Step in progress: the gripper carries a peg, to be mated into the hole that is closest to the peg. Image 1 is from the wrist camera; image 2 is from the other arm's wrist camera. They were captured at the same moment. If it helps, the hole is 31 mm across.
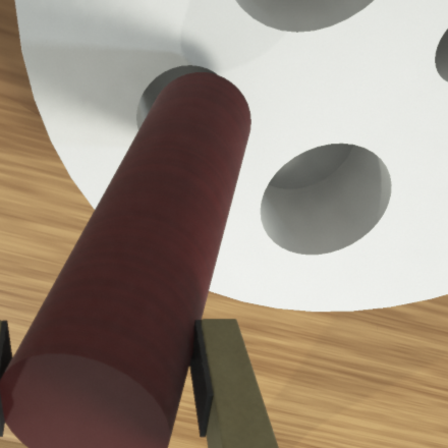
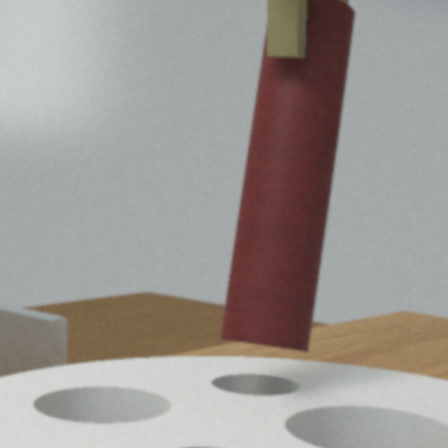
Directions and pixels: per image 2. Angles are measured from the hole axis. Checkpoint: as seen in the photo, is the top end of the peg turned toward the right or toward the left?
right
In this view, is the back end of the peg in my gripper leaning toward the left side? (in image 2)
No
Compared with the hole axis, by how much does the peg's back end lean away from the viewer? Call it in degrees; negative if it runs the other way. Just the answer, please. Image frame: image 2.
12
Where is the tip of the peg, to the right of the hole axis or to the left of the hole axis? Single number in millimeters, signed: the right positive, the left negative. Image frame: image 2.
2.0
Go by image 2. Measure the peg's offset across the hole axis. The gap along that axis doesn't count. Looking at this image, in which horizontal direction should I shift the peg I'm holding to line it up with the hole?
To the left.
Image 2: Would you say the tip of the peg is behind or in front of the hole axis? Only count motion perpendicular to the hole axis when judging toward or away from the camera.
in front
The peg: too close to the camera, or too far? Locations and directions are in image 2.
Too close
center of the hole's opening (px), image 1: (185, 116)
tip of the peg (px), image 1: (199, 125)
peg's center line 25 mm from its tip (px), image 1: (184, 162)
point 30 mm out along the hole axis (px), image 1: (189, 160)
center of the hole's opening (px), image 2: (255, 384)
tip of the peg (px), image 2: (263, 345)
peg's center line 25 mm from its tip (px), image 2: (274, 272)
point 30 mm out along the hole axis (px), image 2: (260, 298)
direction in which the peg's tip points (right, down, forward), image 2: [-0.14, 0.99, 0.07]
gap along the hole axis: 14.7 mm
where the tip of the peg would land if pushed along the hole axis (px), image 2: (261, 387)
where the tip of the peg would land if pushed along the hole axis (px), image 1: (196, 105)
